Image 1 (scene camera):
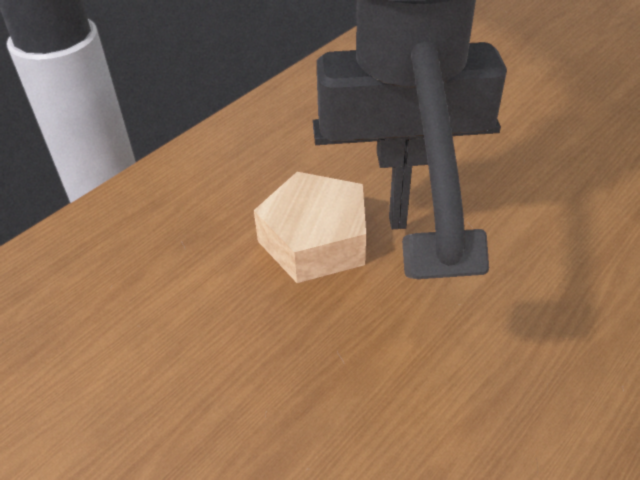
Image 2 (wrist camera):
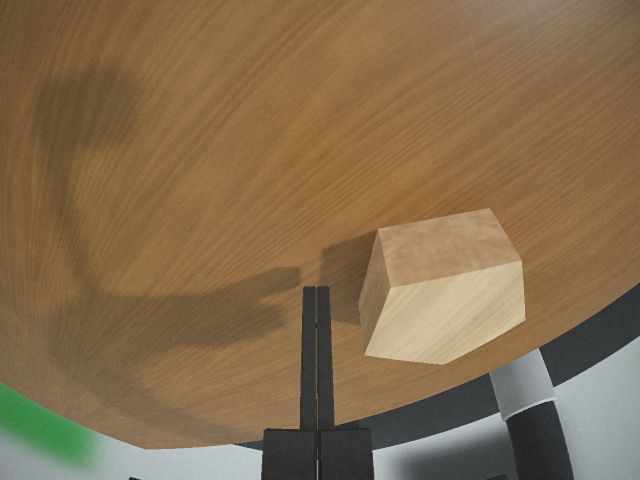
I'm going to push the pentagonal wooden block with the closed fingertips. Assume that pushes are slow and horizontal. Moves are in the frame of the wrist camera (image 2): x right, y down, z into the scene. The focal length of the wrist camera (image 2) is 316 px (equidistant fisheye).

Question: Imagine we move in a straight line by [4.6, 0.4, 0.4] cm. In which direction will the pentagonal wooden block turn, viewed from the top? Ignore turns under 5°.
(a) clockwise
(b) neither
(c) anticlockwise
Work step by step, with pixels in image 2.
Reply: The push goes from [316, 294] to [416, 299].
In image 2, it goes mostly right.
The center of mass is at [443, 296].
The push's line passes through the center of mass.
Pushing right, through the center of mass, slides it with almost no turn.
Answer: b
